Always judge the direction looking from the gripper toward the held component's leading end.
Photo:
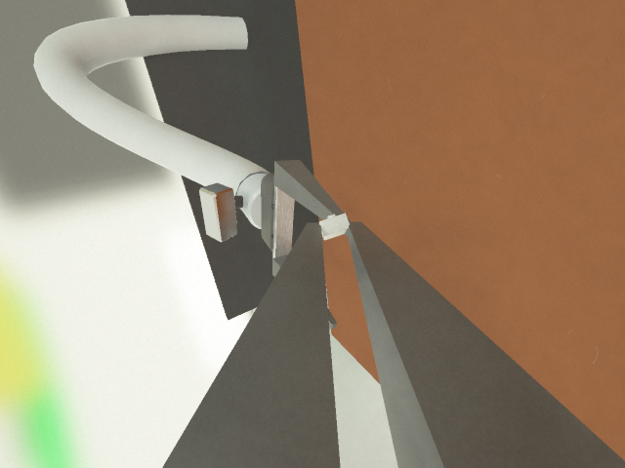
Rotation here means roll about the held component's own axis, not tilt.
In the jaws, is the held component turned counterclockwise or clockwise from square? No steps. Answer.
counterclockwise
